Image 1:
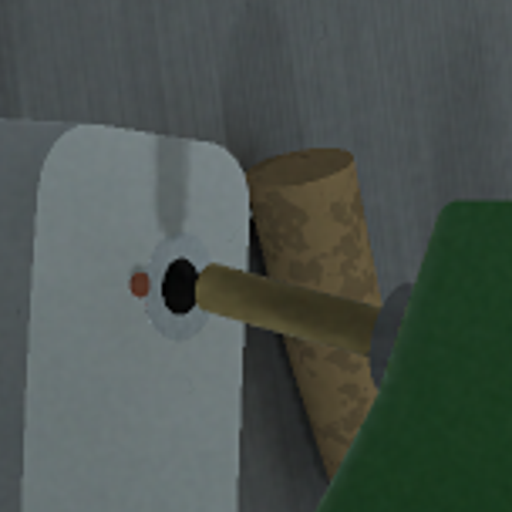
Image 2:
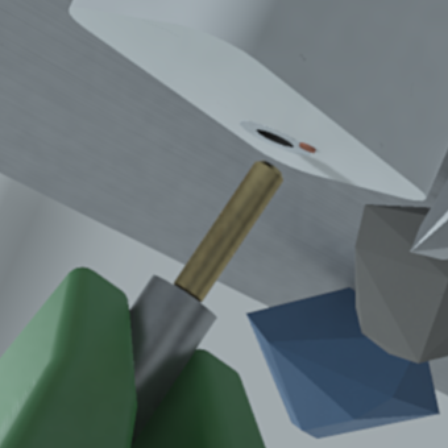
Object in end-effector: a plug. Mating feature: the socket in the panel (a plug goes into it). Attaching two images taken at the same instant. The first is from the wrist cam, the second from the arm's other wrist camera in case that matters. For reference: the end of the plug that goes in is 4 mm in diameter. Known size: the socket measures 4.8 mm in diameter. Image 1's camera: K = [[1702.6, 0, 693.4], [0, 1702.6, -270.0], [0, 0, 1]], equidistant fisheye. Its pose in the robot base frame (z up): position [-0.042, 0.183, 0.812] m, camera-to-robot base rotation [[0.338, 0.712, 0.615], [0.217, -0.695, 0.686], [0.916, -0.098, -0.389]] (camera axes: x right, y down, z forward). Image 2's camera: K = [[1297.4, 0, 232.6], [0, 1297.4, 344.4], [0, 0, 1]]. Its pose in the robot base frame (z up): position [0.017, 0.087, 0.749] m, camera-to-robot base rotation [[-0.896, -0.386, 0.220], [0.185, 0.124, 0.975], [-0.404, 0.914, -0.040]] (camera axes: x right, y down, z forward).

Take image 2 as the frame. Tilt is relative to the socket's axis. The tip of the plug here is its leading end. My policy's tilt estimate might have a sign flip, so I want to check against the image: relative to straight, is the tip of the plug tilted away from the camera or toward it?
The tip is tilted away from the camera.
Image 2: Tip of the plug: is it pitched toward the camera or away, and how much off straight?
Away, 2°
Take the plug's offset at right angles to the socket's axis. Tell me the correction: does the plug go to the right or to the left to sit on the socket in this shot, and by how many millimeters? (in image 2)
To the left, 1.0 millimeters
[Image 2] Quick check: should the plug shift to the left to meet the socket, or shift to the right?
It should shift to the left.
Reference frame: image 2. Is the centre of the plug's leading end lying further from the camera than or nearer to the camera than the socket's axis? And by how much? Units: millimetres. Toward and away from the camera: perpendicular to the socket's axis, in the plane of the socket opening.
0.4 mm nearer
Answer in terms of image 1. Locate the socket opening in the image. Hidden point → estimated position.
(180, 286)
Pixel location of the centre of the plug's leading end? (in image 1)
(203, 285)
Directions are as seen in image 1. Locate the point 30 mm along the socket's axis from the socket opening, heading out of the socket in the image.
(499, 316)
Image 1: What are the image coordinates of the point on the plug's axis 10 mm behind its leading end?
(309, 314)
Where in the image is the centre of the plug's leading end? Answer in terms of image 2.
(271, 167)
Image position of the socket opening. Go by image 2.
(275, 138)
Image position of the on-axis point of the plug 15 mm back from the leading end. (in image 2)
(199, 274)
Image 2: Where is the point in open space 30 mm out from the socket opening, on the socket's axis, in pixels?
(169, 375)
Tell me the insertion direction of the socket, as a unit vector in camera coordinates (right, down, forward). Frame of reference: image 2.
[0.40, -0.91, 0.04]
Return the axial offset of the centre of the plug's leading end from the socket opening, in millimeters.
3.3
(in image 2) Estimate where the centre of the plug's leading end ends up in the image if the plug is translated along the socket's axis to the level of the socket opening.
(283, 141)
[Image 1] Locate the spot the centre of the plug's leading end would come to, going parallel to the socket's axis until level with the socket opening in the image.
(172, 281)
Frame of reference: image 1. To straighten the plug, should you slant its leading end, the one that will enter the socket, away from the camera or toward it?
away
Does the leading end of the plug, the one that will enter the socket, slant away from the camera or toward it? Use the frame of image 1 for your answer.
toward
